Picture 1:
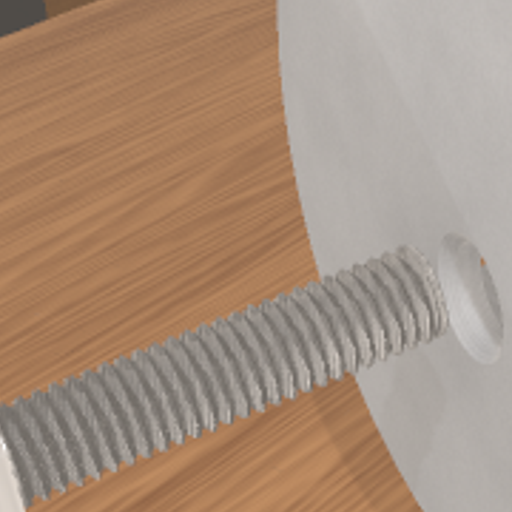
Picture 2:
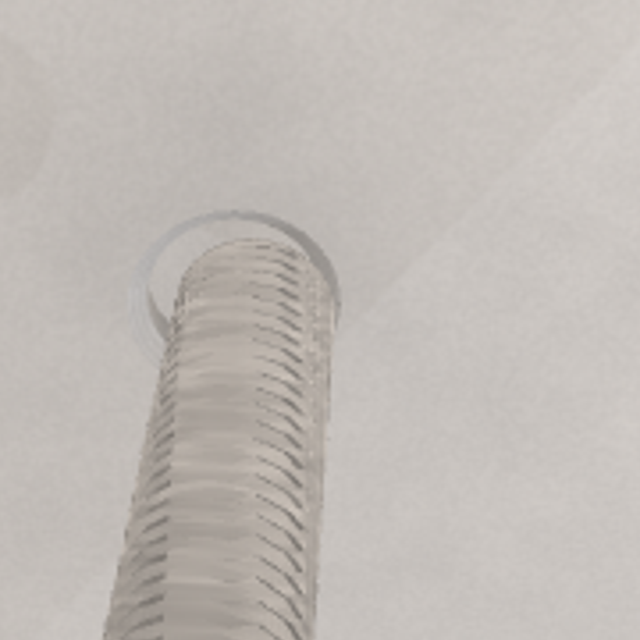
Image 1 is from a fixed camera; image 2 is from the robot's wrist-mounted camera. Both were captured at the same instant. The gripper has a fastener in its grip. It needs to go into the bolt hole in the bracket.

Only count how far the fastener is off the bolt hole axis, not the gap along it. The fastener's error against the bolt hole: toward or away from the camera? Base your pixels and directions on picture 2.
Toward
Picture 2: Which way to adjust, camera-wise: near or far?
Far.
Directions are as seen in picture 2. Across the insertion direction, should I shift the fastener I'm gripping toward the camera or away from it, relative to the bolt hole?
I should shift it away from the camera.
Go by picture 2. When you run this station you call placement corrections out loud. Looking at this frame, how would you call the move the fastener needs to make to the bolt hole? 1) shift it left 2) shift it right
1
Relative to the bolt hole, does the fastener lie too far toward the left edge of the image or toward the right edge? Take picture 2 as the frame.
It lies too far toward the right edge.
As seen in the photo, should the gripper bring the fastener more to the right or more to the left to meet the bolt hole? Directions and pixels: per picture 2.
It should bring it more to the left.
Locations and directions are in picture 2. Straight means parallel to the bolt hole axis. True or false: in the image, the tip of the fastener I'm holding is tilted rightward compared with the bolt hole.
True
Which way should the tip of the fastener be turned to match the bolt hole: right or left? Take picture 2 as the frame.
Left
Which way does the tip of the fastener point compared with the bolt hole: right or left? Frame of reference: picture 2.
Right
